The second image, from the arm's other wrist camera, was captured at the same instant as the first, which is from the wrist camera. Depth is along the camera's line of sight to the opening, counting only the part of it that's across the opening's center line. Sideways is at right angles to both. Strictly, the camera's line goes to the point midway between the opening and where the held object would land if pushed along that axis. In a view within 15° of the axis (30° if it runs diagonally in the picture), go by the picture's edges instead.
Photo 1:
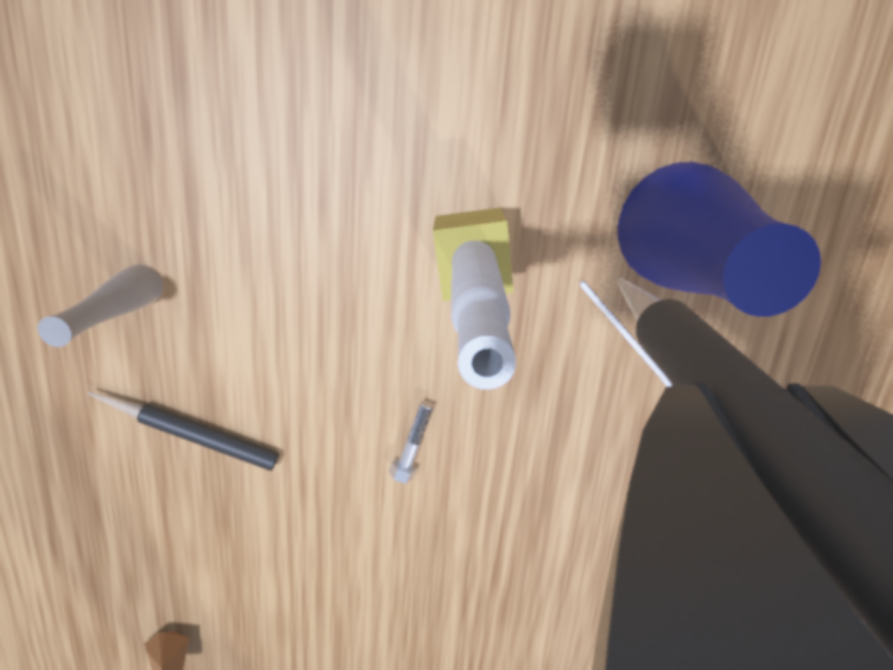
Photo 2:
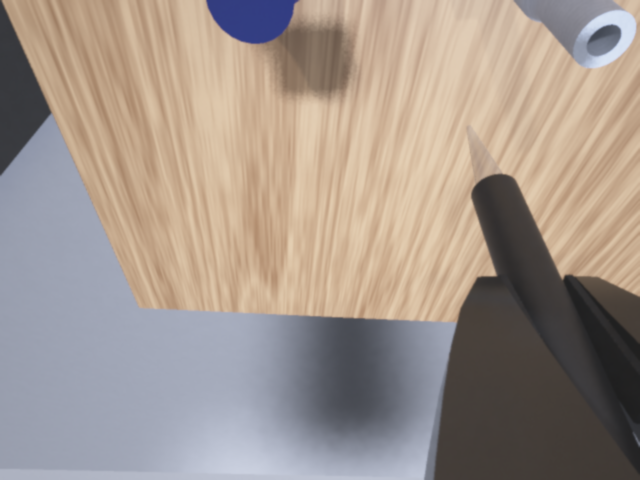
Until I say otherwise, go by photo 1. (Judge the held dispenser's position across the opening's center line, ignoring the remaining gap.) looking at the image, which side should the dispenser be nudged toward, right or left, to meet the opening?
left
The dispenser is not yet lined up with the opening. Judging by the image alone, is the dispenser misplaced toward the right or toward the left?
Toward the right
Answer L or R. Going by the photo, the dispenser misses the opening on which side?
R
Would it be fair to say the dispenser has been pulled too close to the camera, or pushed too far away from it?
pulled
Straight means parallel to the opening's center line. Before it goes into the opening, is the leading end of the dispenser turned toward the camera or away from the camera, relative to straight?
toward
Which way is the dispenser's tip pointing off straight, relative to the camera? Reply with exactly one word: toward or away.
toward
